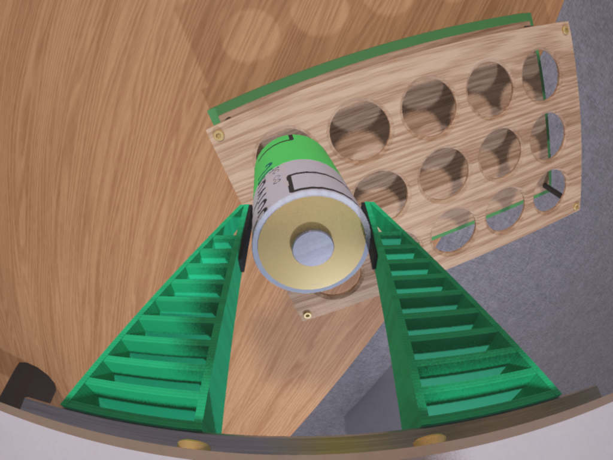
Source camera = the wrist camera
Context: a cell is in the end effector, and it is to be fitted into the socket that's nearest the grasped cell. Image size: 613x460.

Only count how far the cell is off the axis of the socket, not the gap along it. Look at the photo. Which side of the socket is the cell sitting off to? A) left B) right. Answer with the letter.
B

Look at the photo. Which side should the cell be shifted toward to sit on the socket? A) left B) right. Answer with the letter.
A

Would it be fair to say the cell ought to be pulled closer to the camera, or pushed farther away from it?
pushed

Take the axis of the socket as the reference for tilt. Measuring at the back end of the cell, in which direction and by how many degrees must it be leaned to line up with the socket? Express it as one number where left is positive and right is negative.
+2°
